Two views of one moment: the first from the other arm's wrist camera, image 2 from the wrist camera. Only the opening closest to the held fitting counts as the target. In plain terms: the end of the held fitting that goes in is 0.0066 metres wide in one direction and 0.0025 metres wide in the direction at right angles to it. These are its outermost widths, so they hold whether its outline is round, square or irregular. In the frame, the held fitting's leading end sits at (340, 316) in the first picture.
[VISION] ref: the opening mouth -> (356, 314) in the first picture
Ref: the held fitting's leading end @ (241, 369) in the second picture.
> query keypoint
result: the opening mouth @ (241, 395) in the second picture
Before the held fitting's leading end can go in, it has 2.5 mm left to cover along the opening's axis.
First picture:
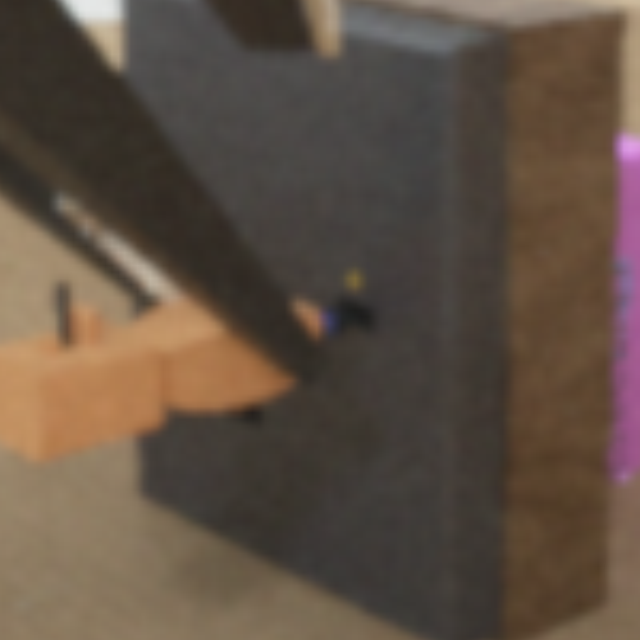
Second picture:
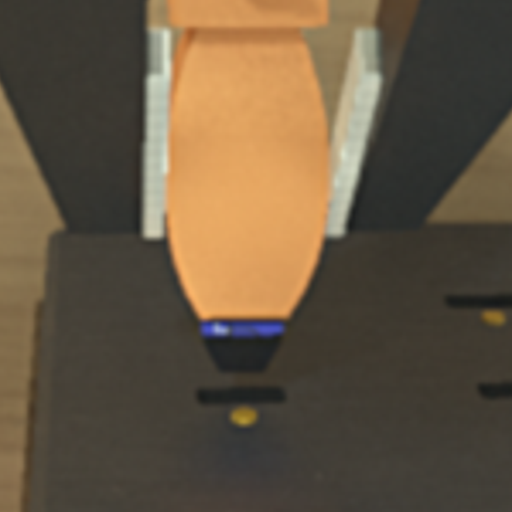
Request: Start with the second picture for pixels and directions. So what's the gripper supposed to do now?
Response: It's lined up and straight, so push it straight in.
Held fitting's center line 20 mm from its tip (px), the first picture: (209, 351)
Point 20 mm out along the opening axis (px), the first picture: (227, 349)
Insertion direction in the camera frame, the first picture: [0.68, -0.18, 0.71]
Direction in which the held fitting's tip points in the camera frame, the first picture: [0.68, -0.17, 0.71]
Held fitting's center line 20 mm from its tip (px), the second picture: (243, 143)
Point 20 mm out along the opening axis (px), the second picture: (243, 172)
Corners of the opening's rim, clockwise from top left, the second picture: (196, 388), (284, 386), (287, 403), (197, 404)
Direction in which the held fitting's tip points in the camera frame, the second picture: [-0.01, 0.90, 0.43]
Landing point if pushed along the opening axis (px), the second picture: (241, 396)
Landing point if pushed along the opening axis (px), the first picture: (356, 312)
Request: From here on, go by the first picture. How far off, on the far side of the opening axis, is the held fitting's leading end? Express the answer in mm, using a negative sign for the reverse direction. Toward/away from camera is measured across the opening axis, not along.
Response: -0.1
